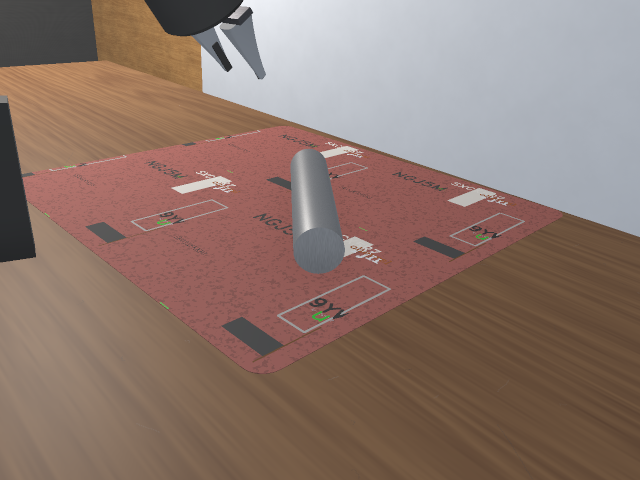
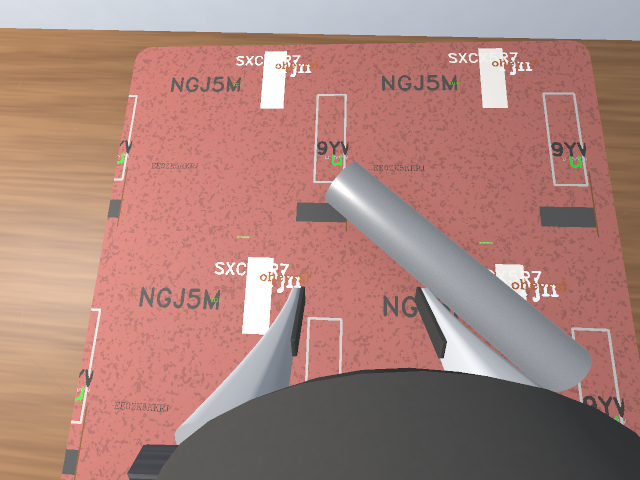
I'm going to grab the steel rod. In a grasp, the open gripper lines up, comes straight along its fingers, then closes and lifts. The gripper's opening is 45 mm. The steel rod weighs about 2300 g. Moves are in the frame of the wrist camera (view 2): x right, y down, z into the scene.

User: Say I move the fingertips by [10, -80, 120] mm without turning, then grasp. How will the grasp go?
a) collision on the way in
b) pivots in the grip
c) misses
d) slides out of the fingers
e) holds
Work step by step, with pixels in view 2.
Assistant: Open fingertips: [324, 170] and [379, 169]
Their height above the table: 30 mm
Way in: clear.
The fingers overlap it by 16 mm from their tips.
They meet a corner or a slope.
That's too steep for friction to hold.
Answer: d
